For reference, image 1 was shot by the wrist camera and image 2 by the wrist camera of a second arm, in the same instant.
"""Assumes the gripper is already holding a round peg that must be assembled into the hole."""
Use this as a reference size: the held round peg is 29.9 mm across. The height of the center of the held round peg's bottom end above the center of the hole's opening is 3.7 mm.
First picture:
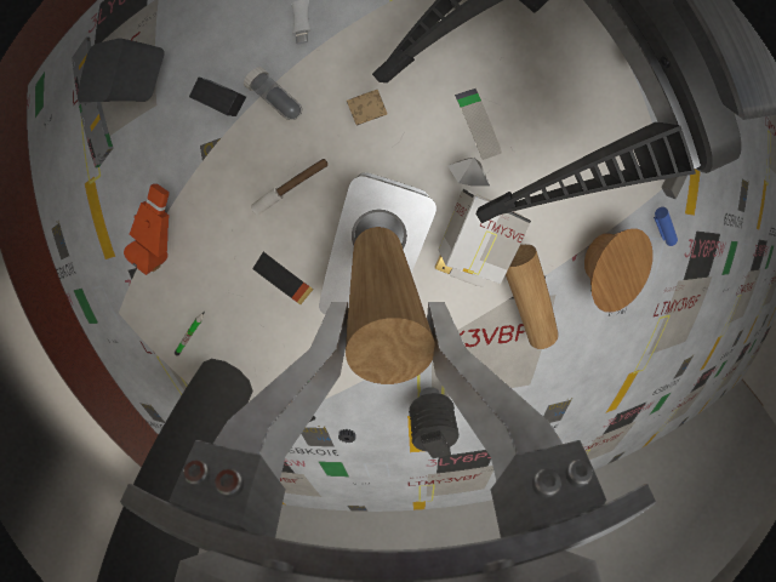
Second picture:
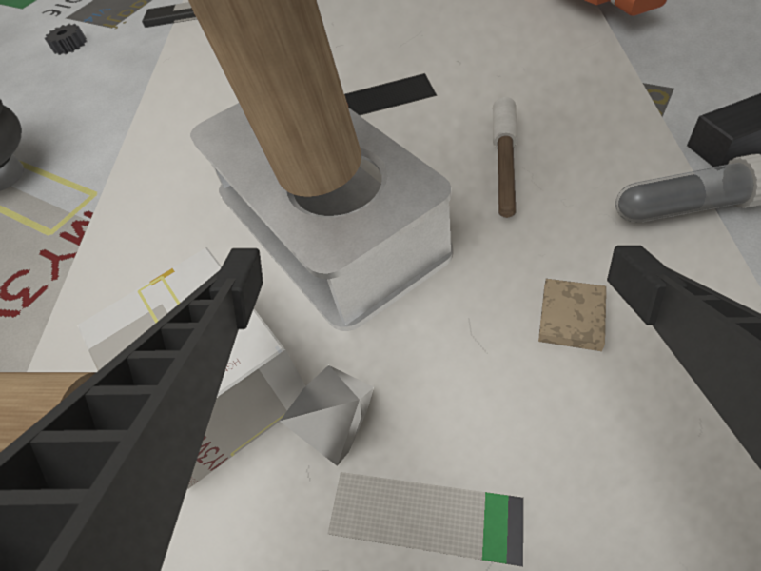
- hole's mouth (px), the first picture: [379, 236]
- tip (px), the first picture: [377, 250]
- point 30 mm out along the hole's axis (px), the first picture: [377, 254]
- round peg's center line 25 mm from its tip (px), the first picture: [379, 267]
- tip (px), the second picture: [318, 163]
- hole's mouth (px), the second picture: [336, 180]
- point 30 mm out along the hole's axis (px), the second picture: [316, 102]
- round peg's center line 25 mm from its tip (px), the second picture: [294, 101]
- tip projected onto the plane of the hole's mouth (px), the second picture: [320, 171]
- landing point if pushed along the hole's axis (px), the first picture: [377, 248]
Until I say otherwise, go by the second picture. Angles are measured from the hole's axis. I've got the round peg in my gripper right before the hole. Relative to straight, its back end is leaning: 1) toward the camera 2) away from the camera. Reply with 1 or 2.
1
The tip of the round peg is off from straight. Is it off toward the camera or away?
away
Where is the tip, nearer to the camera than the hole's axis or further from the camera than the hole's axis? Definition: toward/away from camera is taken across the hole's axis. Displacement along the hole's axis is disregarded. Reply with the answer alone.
further
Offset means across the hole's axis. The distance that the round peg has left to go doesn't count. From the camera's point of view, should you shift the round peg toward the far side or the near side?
The near side
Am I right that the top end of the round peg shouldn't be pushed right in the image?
No
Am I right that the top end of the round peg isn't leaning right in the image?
Yes
